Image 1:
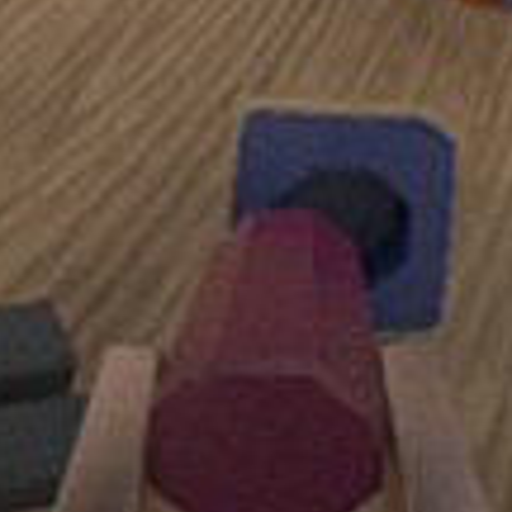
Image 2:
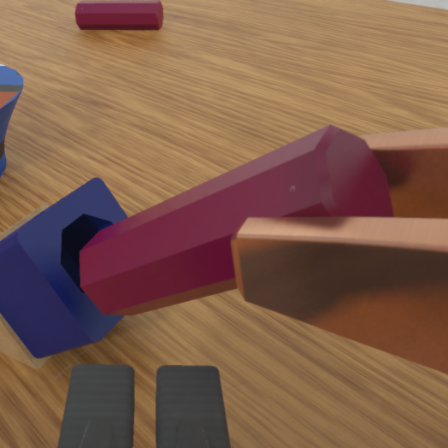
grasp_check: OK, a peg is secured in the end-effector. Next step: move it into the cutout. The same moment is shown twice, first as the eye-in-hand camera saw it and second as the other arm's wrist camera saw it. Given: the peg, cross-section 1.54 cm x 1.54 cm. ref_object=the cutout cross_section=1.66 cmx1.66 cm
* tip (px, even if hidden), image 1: [284, 270]
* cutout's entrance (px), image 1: [340, 233]
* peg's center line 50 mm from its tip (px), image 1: [265, 452]
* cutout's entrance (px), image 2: [96, 255]
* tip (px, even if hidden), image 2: [112, 274]
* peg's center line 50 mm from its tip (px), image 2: [353, 188]
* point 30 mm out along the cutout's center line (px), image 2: [200, 205]
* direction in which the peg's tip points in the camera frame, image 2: [-0.64, 0.24, 0.73]
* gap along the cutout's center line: 0.0085 m
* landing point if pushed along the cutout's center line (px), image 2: [86, 285]
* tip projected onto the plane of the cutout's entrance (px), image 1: [283, 254]
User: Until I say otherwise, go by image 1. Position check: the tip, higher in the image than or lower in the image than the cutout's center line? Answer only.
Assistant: lower
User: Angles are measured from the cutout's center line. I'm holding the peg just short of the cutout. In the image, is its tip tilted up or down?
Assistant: Up
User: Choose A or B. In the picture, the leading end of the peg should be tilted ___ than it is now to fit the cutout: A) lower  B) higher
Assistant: A
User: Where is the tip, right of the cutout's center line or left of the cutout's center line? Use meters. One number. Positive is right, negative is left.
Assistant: -0.0065
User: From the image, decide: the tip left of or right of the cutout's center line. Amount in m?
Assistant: left, 0.0065 m
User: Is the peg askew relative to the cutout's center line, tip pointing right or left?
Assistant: right
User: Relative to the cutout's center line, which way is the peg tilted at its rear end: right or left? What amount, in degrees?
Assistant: left, 2 deg
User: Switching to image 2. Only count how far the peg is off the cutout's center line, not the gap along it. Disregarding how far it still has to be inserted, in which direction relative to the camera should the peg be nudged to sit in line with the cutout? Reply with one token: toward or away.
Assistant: away
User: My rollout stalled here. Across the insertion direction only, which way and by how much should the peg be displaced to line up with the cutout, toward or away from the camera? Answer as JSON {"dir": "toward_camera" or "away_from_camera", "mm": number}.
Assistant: {"dir": "away_from_camera", "mm": 5.3}
